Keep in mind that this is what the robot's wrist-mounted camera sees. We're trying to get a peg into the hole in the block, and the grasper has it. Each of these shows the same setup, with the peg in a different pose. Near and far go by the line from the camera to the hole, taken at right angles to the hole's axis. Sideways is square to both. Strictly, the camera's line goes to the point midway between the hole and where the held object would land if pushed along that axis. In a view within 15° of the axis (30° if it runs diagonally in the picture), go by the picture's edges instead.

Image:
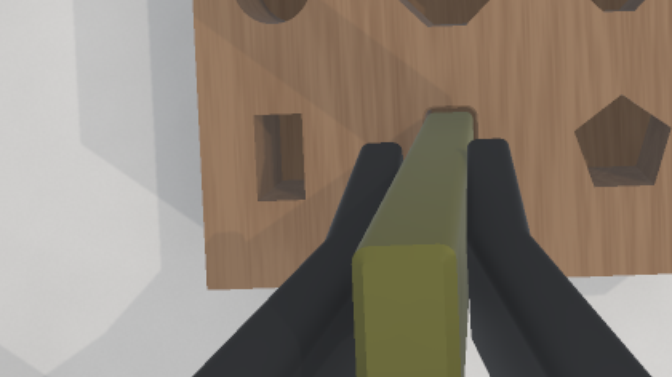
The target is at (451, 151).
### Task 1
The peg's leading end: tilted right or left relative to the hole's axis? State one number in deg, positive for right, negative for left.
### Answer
0
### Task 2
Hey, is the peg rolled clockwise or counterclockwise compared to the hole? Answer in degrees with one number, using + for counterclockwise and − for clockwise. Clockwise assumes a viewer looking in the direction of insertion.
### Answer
0
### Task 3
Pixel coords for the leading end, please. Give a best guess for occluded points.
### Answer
(450, 153)

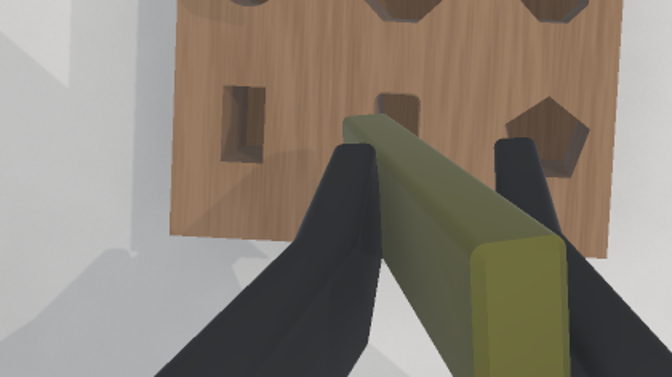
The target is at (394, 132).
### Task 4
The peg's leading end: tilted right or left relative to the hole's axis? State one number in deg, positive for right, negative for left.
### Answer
-17
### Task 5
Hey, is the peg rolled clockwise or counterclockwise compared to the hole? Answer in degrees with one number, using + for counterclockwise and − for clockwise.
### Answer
5
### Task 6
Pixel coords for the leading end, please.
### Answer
(366, 155)

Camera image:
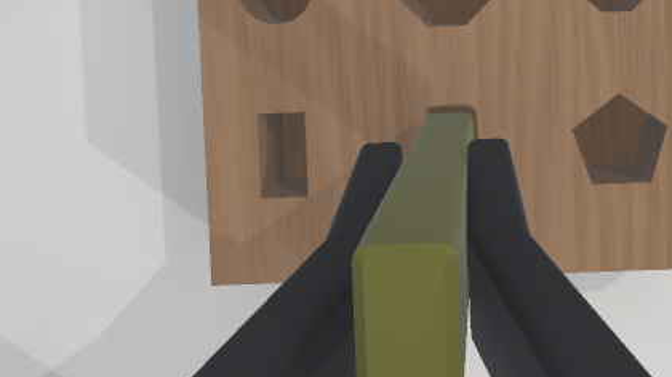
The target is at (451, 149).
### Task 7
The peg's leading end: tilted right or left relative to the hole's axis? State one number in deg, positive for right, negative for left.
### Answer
0
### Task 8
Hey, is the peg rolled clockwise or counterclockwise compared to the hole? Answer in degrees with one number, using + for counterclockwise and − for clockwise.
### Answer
0
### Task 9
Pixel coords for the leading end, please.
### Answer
(451, 153)

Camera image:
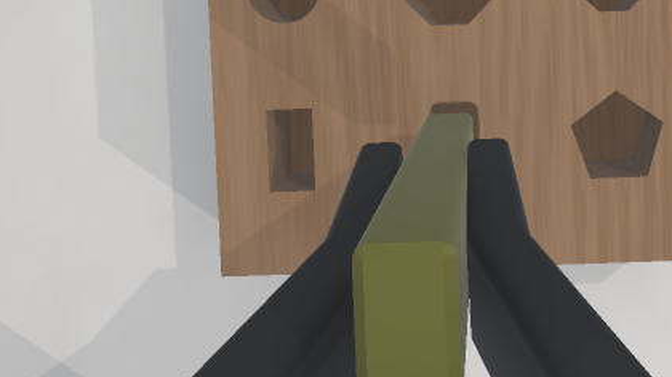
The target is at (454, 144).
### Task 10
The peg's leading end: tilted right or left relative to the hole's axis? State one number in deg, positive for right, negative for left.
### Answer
0
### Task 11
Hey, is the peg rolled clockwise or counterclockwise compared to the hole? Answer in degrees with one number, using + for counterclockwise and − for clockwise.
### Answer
0
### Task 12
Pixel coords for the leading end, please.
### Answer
(450, 154)

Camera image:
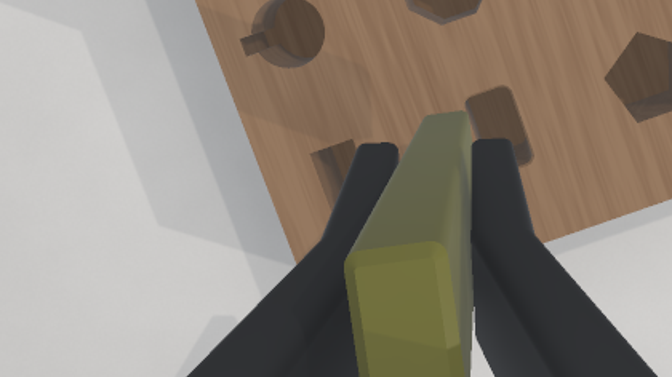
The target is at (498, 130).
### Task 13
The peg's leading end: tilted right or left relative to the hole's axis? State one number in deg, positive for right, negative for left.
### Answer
1
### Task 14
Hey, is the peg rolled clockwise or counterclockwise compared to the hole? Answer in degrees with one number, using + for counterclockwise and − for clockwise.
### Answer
-12
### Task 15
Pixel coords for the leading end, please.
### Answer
(450, 153)

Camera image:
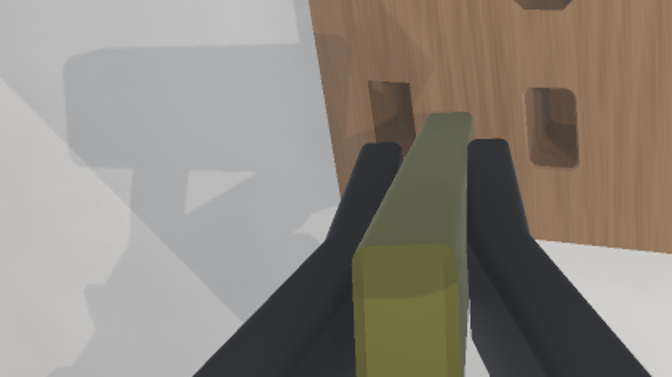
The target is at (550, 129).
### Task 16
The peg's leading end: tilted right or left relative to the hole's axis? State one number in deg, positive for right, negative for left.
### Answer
-6
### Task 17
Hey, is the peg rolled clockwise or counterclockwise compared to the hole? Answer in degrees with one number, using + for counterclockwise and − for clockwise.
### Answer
0
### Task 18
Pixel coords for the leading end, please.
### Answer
(450, 153)

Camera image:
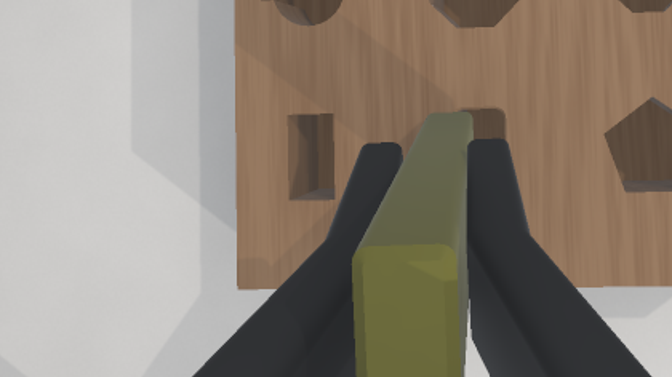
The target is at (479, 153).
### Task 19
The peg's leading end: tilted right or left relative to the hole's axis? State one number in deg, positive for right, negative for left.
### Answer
-6
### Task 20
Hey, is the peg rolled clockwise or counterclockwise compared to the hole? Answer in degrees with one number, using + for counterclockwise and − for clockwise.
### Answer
0
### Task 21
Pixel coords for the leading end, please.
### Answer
(450, 153)

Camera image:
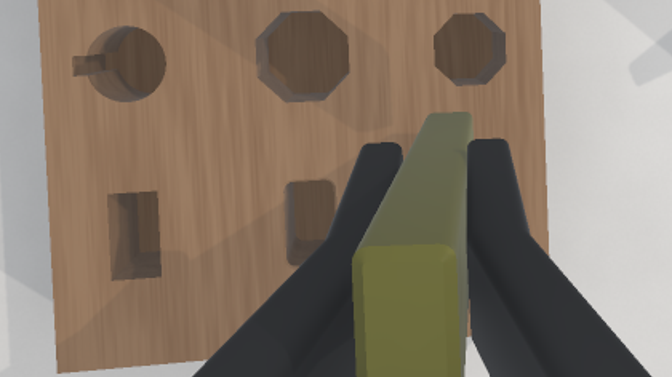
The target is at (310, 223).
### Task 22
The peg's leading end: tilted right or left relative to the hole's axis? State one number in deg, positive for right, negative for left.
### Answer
8
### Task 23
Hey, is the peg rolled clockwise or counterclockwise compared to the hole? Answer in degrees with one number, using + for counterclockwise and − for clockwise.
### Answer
0
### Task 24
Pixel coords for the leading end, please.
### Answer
(450, 153)
